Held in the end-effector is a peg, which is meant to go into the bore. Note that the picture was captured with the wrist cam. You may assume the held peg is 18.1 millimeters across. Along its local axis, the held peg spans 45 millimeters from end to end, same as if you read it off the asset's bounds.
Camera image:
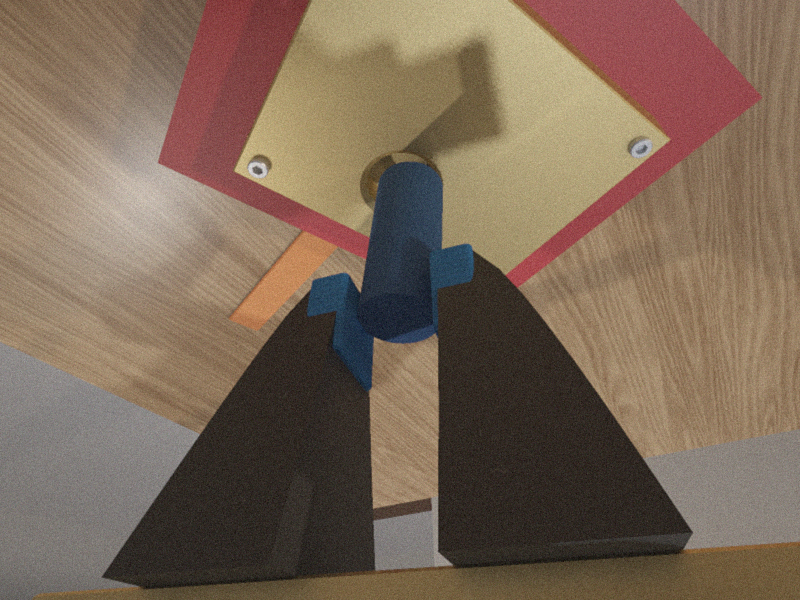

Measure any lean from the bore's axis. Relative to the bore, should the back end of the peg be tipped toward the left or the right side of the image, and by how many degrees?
Toward the right side, 4.1 degrees

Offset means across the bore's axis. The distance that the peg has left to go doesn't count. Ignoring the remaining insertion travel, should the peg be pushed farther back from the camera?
Yes.

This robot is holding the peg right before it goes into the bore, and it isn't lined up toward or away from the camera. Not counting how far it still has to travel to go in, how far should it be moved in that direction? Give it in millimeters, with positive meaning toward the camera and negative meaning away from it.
-1.3 mm

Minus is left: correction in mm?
-2.5 mm
